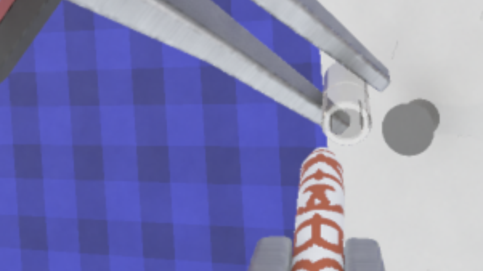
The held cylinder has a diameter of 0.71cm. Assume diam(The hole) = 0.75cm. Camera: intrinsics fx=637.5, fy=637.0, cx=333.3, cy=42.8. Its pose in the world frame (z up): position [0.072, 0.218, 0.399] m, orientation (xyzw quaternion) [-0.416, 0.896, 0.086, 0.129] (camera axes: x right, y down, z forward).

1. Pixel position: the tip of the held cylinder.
(322, 157)
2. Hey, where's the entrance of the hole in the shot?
(346, 124)
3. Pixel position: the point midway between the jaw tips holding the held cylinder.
(318, 252)
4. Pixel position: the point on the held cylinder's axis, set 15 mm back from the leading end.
(320, 211)
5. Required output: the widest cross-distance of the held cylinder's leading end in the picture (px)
24
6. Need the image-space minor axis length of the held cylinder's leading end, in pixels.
20
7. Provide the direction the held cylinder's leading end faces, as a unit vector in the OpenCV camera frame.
[0.01, -0.37, 0.93]
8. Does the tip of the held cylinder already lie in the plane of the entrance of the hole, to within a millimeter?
No
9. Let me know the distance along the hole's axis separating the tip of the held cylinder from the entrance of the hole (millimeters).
30
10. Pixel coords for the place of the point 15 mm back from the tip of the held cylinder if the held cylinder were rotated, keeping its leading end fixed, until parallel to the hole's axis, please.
(320, 211)
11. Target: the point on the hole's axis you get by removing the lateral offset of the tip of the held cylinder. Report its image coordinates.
(348, 205)
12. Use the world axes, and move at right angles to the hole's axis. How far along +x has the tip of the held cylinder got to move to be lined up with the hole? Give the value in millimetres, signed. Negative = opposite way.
-9
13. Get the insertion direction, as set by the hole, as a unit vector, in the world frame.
[0.43, 0.00, -0.90]
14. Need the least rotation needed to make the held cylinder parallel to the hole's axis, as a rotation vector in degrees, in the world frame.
[0, 0, 0]
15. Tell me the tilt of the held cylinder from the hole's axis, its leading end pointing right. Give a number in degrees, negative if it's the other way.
0
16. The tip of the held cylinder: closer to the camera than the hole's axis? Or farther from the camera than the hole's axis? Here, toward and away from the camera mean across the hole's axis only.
Closer
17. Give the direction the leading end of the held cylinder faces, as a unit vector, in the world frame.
[0.43, 0.00, -0.90]
